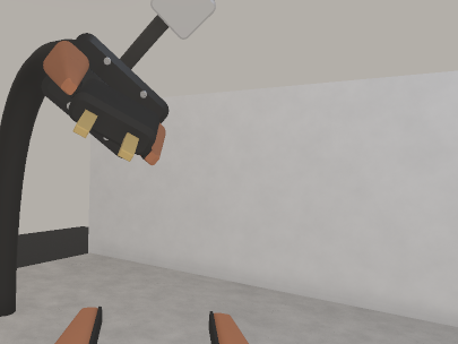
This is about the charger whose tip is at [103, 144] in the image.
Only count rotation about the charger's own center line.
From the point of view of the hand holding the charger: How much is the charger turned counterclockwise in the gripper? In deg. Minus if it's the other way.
-14
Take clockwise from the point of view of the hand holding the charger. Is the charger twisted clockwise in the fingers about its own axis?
yes
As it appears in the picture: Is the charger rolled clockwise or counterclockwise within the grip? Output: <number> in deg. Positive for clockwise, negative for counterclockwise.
-14
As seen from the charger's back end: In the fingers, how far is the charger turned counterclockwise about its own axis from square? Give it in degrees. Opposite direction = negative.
-14
